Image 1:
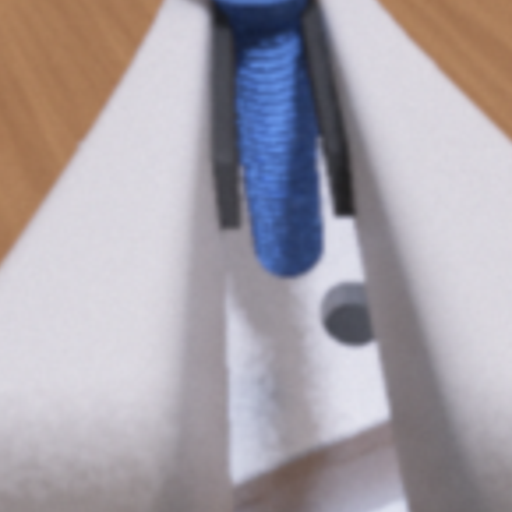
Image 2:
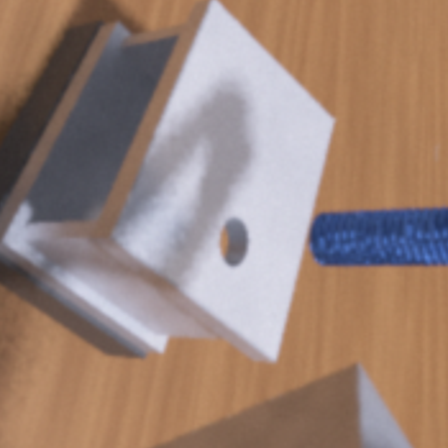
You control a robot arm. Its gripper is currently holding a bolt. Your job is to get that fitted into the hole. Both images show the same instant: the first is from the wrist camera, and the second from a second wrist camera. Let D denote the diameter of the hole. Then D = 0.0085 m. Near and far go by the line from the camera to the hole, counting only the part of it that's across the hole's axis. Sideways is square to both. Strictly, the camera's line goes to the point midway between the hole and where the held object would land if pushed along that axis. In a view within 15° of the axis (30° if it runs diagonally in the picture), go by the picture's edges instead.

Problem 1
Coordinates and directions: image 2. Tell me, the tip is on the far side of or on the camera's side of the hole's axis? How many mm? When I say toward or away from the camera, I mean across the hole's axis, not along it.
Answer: 9.4 mm to the camera's side
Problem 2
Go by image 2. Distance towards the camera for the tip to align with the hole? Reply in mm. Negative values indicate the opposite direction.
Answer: -9.4
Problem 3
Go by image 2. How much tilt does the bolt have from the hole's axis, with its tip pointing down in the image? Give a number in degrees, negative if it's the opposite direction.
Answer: 0
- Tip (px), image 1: (289, 244)
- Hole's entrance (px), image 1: (352, 313)
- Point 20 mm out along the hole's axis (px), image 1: (348, 226)
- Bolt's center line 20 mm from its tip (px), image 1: (277, 132)
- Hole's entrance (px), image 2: (234, 241)
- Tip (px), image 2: (321, 239)
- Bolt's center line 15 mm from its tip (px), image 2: (397, 237)
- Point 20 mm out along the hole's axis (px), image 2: (315, 239)
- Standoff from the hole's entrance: 28.6 mm
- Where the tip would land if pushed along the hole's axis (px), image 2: (199, 242)
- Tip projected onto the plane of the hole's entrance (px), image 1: (303, 370)
